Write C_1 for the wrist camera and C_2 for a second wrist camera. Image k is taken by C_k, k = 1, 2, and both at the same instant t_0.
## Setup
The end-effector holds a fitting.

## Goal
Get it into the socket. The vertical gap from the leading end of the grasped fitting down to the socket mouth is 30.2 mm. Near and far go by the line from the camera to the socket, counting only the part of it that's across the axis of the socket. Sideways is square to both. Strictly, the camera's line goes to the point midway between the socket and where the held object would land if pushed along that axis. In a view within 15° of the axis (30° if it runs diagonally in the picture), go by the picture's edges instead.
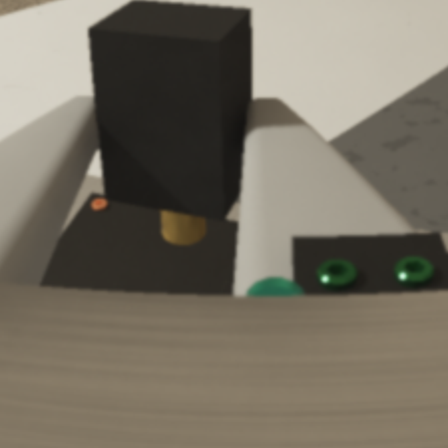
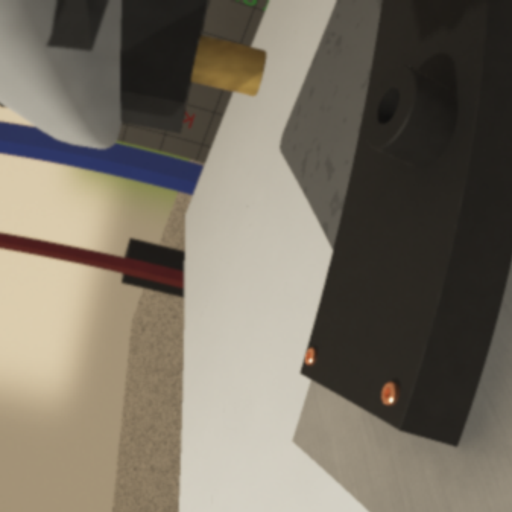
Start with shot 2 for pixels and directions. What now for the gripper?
Tilt the fitting's rear end 5 degrees up in the image and 7 degrees towards the camera, pivoting on its tip. Shift the fitting 0.36 cm up in the image and 1.73 cm away from the camera. Then guide it straight in.
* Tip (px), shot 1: (184, 232)
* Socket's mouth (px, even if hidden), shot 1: (263, 295)
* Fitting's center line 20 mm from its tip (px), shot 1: (178, 139)
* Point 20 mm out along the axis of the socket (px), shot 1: (261, 232)
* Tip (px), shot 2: (260, 73)
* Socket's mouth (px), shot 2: (388, 105)
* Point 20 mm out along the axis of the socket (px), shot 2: (298, 66)
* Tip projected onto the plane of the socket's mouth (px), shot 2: (418, 141)
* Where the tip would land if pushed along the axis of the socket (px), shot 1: (197, 332)
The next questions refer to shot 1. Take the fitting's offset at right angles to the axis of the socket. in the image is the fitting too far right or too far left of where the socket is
too far left
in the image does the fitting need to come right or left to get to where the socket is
right
